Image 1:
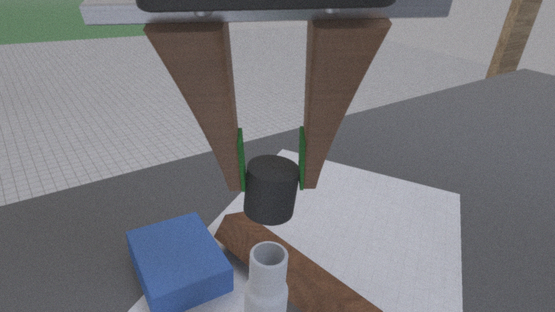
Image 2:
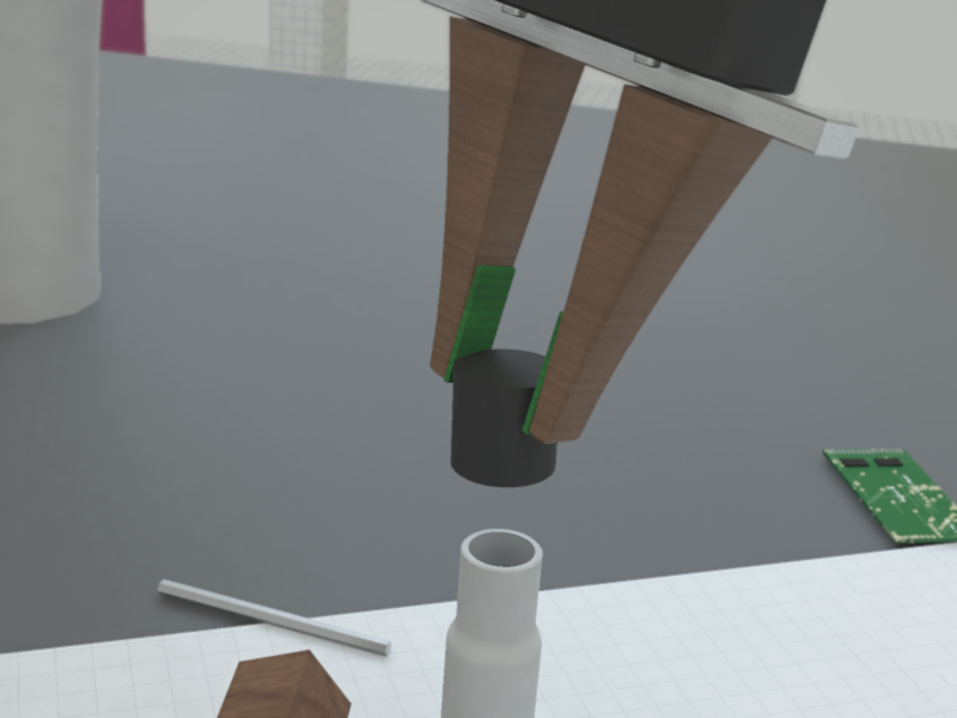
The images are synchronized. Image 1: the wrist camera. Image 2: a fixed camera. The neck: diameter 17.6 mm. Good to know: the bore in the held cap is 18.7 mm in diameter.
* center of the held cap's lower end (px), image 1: (268, 209)
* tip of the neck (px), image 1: (269, 253)
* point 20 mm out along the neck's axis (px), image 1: (271, 218)
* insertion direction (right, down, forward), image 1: [-0.06, 0.88, 0.48]
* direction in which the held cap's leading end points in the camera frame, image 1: [-0.12, 0.87, 0.48]
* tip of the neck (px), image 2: (501, 549)
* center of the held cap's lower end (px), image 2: (503, 464)
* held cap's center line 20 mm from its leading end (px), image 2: (507, 374)
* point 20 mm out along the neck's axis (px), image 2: (509, 466)
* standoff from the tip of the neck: 22 mm
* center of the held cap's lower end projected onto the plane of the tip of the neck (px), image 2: (495, 557)
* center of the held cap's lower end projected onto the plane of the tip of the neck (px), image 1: (265, 248)
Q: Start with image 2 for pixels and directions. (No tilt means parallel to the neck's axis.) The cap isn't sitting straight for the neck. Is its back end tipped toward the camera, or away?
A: Away
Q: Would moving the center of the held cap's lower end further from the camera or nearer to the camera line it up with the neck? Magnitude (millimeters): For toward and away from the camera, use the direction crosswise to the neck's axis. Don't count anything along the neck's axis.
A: further, 4 mm
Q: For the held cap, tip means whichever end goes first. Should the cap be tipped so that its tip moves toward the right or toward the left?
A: Its tip should move toward the left.
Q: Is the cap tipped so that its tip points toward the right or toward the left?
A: Its tip points toward the right.
